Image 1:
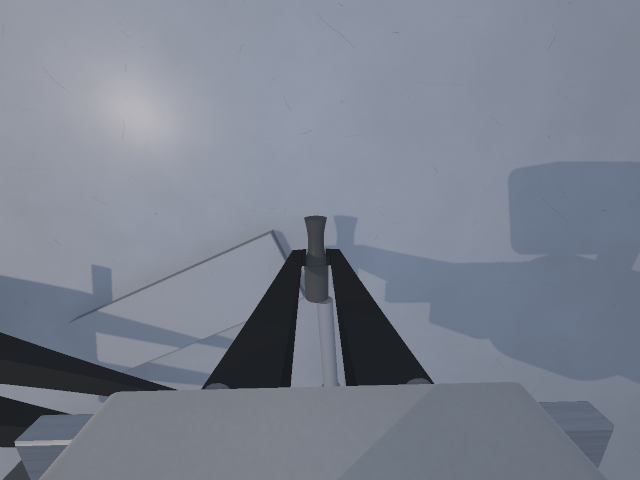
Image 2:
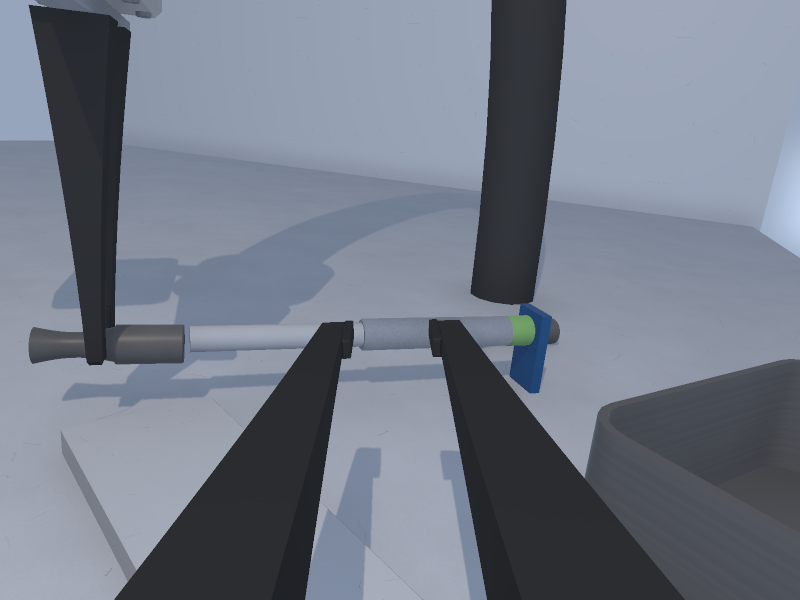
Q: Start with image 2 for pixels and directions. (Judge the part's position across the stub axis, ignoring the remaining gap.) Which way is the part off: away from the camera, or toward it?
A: toward

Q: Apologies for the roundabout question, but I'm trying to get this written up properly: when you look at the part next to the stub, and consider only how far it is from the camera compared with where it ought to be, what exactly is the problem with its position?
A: It's too close to the camera

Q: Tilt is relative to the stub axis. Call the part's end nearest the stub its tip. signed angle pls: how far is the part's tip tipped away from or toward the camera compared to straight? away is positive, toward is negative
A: -3°

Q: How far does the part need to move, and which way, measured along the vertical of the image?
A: 1.6 mm toward the top
